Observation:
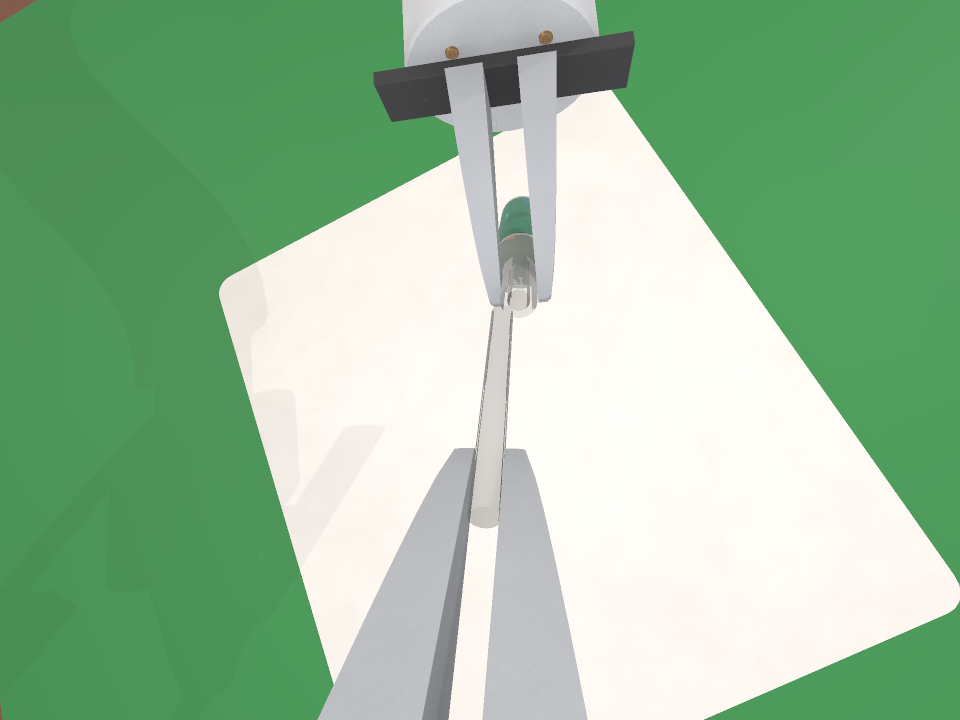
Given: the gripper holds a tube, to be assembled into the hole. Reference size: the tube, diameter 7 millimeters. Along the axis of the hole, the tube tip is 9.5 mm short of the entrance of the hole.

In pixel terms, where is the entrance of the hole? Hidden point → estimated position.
(518, 300)
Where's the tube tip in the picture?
(502, 314)
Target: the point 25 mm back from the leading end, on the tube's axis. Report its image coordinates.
(498, 360)
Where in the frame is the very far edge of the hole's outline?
(517, 311)
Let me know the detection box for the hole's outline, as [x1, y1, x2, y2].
[507, 289, 530, 311]
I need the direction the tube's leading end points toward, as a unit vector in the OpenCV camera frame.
[0.08, -0.60, 0.80]
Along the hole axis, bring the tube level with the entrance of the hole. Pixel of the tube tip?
(503, 303)
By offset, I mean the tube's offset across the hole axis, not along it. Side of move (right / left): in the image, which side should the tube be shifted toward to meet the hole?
Right
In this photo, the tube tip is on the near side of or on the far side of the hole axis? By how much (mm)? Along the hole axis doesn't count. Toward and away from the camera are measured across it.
far side, 1.4 mm
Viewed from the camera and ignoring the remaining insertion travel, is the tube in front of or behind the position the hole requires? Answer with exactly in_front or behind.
behind
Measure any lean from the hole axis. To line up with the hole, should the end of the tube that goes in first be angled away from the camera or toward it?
away
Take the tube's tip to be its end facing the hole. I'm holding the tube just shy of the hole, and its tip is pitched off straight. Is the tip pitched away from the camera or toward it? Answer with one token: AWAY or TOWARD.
TOWARD
